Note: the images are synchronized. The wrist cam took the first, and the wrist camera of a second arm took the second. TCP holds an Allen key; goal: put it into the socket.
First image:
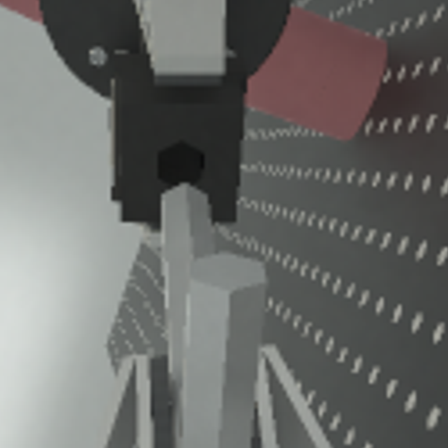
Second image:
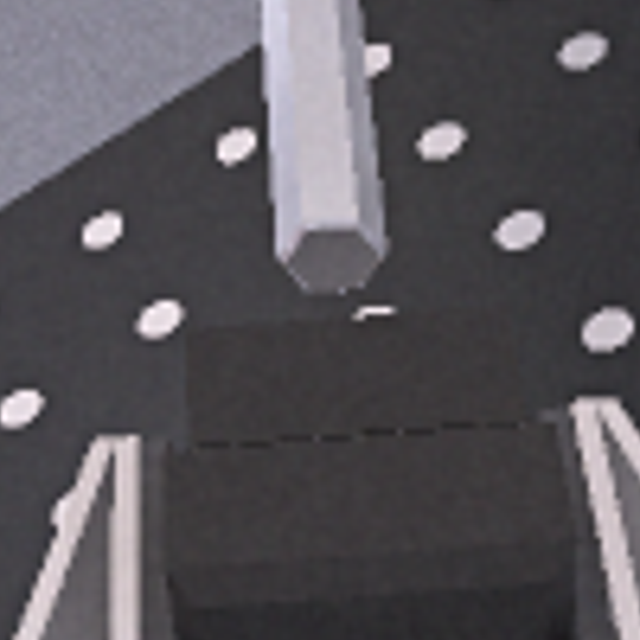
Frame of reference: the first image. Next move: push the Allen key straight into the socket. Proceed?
Yes. It's lined up and straight, so guide it straight in.
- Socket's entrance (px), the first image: (180, 165)
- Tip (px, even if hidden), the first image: (183, 205)
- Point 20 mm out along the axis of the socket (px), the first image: (185, 214)
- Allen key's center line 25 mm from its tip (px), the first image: (190, 278)
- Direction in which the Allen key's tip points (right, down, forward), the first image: [0.02, -0.55, 0.83]
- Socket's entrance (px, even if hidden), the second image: (351, 423)
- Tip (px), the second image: (332, 259)
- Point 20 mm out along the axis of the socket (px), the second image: (333, 236)
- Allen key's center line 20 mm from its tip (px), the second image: (318, 96)
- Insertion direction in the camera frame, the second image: [0.02, 0.74, -0.67]
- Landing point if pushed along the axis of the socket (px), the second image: (348, 422)
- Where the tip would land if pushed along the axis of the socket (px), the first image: (179, 164)
